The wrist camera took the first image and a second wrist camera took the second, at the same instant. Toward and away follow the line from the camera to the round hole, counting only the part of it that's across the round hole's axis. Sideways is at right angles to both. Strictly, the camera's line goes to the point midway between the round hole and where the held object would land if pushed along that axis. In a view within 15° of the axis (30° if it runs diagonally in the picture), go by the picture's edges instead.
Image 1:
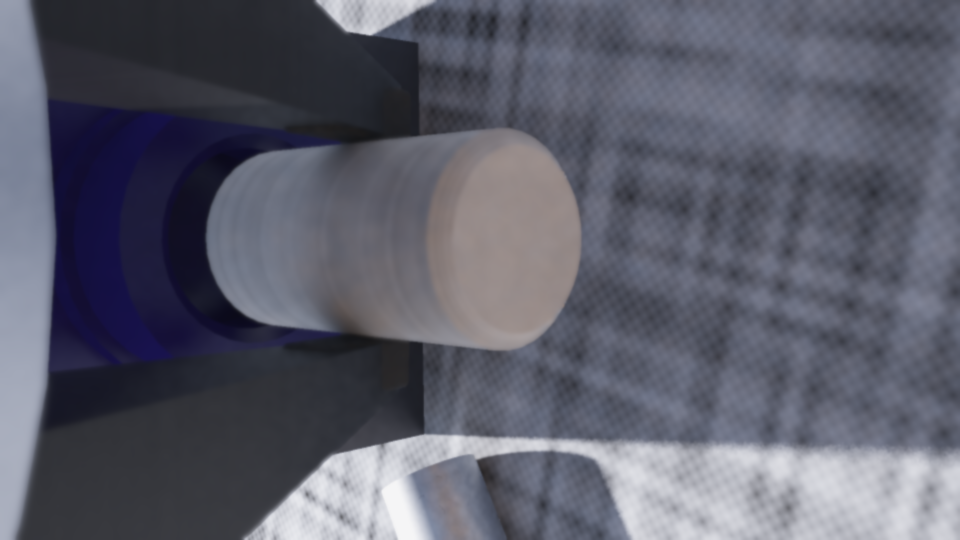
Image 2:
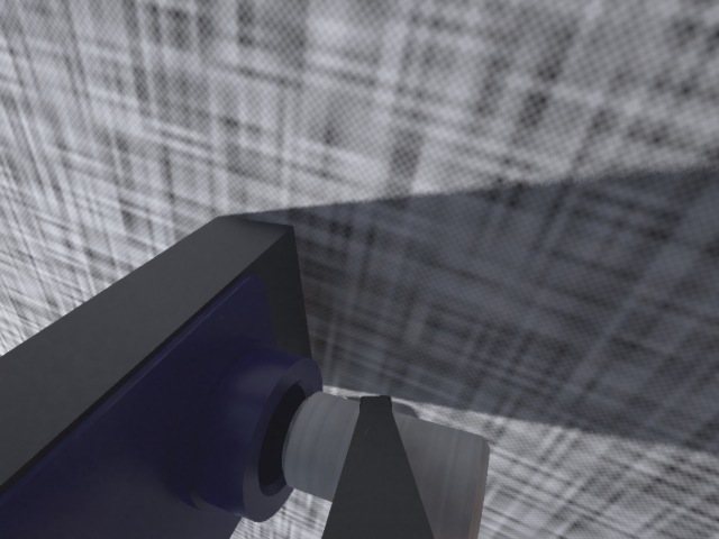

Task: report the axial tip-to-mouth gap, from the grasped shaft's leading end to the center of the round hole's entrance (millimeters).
3 mm
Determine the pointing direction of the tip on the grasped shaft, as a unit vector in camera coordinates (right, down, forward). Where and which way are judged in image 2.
[-0.94, -0.15, 0.32]
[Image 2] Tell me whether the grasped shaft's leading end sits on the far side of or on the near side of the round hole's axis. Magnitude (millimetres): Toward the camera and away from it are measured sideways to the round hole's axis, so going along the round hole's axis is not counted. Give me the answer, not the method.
0 mm
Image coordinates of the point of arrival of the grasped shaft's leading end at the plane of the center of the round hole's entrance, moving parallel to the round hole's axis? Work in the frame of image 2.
(291, 432)
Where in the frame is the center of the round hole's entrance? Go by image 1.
(258, 238)
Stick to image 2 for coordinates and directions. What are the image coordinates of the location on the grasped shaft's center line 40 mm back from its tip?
(443, 480)
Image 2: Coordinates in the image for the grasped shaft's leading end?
(301, 435)
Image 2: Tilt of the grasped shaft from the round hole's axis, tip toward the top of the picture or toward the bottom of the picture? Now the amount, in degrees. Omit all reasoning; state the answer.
0°
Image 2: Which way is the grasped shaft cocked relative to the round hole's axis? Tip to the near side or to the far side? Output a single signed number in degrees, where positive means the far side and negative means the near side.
0
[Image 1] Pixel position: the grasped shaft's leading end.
(277, 238)
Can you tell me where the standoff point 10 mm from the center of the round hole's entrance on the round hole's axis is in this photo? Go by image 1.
(297, 238)
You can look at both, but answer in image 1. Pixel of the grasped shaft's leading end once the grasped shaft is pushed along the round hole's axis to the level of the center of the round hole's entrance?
(264, 238)
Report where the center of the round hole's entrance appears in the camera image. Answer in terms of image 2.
(289, 435)
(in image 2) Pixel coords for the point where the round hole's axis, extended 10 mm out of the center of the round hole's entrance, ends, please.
(321, 445)
